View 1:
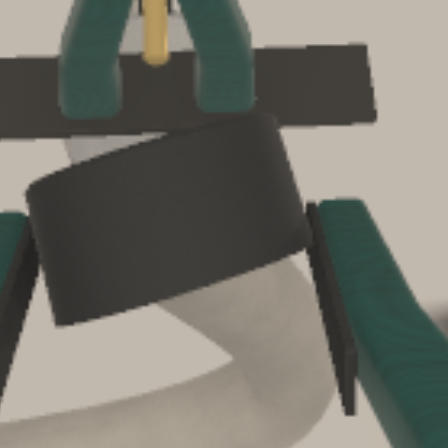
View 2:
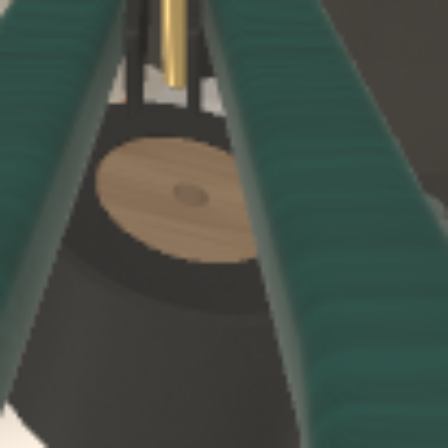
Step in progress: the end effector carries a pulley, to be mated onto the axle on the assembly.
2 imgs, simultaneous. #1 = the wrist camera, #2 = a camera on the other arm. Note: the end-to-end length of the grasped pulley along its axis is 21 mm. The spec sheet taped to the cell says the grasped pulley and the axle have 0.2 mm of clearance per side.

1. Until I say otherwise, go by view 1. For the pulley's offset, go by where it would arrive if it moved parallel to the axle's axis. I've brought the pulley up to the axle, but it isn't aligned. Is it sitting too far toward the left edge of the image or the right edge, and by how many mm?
The left edge, 1 mm
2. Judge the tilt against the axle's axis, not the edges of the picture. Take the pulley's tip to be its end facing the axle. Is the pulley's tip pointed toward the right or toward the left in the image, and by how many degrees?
Toward the left, 14°
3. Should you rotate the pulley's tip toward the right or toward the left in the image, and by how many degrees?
Toward the right, 14°
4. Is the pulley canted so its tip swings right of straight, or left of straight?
Left
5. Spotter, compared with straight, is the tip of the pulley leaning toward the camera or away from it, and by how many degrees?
Toward the camera, 3°
